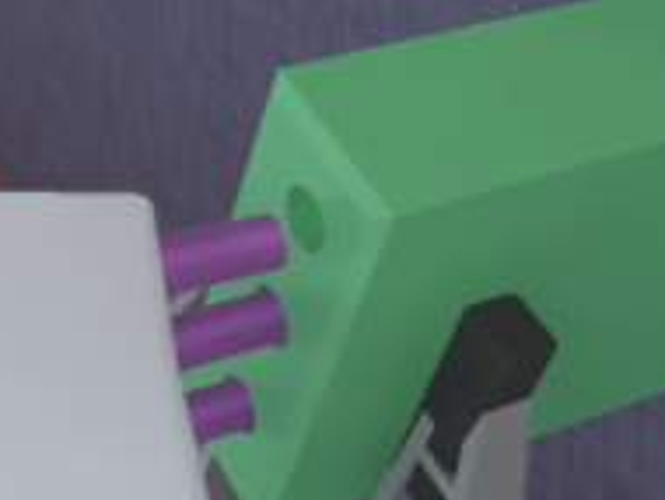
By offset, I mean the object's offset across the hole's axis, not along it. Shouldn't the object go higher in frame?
Yes
